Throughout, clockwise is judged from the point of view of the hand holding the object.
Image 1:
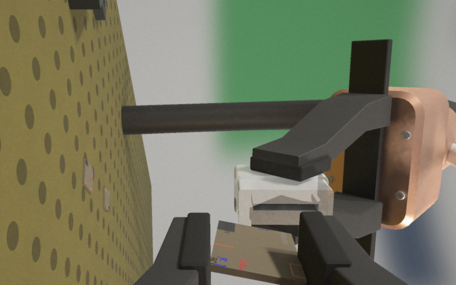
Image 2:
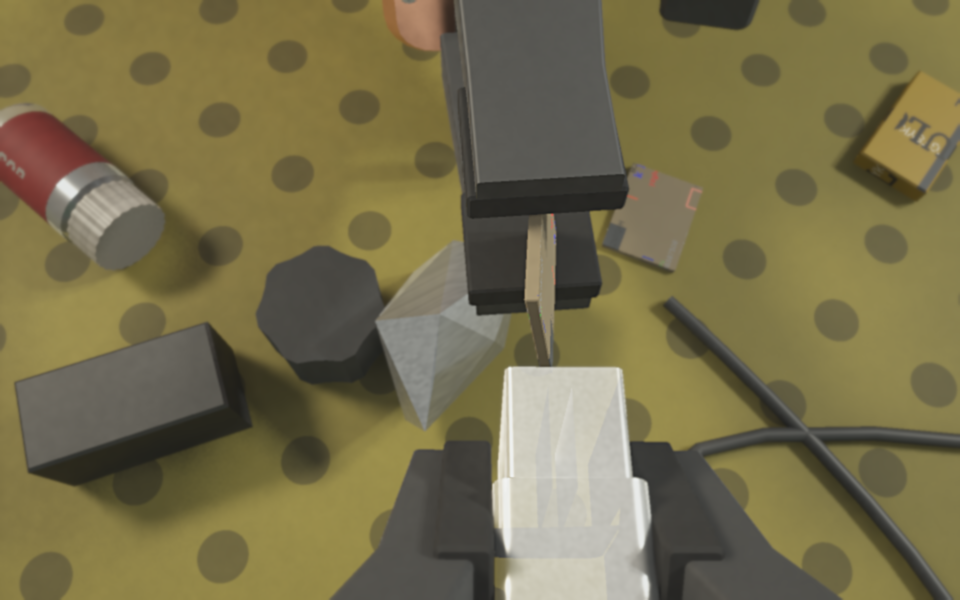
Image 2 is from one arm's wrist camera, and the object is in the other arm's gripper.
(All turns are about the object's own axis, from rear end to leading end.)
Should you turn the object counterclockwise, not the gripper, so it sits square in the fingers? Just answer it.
Yes
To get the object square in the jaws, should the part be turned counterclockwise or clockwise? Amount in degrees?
Counterclockwise, 10 degrees
